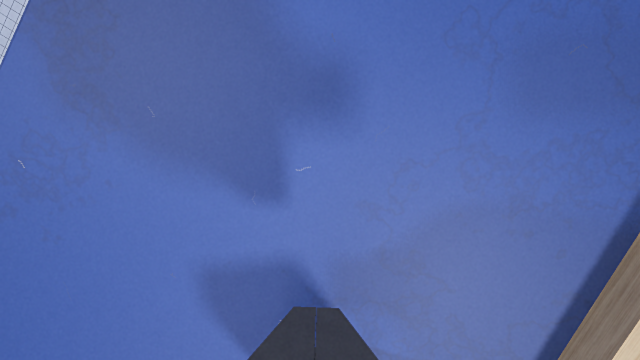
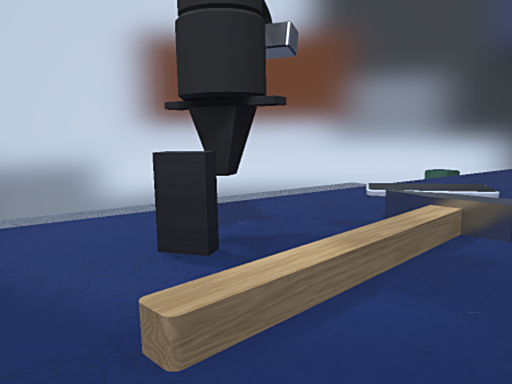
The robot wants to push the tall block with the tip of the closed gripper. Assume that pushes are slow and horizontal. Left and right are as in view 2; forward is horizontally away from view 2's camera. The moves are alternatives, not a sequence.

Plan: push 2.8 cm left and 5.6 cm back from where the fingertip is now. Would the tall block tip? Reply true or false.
true

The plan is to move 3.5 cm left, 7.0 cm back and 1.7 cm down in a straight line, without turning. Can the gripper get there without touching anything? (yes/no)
no
